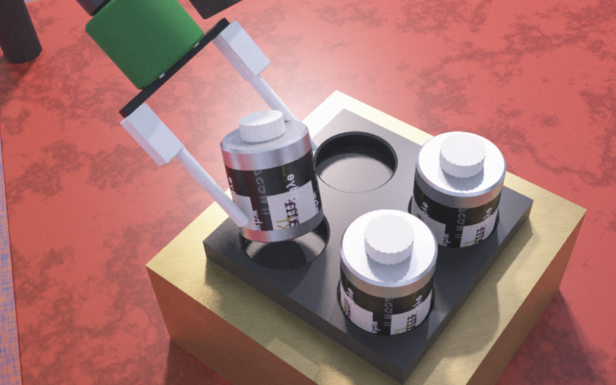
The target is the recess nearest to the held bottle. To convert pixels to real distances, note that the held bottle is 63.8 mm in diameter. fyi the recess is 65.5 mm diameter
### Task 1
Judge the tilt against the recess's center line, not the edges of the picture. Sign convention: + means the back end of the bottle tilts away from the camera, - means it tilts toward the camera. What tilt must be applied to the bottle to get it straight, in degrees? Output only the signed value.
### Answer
-26
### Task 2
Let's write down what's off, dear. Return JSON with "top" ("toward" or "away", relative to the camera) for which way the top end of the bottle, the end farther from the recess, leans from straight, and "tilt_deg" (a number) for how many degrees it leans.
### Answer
{"top": "away", "tilt_deg": 26}
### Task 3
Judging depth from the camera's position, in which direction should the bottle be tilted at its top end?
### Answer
Toward the camera's position
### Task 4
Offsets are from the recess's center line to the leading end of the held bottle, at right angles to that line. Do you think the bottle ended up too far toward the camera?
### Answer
Yes
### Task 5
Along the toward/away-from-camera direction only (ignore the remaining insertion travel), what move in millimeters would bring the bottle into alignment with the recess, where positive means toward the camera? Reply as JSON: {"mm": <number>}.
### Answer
{"mm": -2.4}
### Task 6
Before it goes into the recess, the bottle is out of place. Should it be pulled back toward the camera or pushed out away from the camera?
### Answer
Pushed out
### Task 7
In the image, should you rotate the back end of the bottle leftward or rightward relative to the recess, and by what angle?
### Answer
Rightward, 5°
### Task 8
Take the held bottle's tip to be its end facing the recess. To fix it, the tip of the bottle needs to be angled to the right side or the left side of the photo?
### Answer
It needs to be angled to the left side.
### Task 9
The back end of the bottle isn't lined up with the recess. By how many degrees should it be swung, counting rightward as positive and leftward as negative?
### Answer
+5°
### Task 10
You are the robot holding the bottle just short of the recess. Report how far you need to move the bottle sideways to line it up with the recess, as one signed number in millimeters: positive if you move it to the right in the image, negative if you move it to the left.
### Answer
+1.3 mm
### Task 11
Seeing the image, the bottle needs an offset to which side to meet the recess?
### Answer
The right
